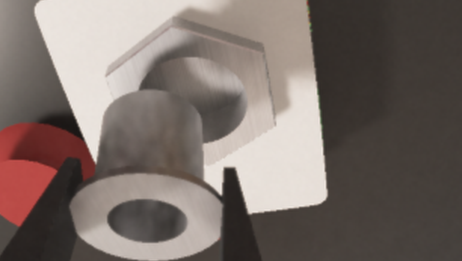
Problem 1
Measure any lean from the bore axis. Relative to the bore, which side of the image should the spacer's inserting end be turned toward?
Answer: Right

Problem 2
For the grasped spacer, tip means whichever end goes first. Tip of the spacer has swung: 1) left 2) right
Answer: 1

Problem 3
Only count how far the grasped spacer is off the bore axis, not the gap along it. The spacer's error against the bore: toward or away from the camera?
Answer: Away

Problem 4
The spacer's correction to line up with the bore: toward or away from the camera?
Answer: Toward

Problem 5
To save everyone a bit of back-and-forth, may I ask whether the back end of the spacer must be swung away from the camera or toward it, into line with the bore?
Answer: Toward

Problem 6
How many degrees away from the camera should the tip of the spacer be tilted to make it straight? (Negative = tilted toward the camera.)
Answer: 5°

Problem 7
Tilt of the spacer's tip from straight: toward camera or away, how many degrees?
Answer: Toward, 5°

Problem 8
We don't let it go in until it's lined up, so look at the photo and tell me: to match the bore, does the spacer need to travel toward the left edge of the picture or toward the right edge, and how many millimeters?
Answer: Toward the right edge, 8.9 mm

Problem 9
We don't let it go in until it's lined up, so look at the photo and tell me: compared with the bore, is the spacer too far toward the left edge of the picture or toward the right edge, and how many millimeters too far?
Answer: Toward the left edge, 8.9 mm
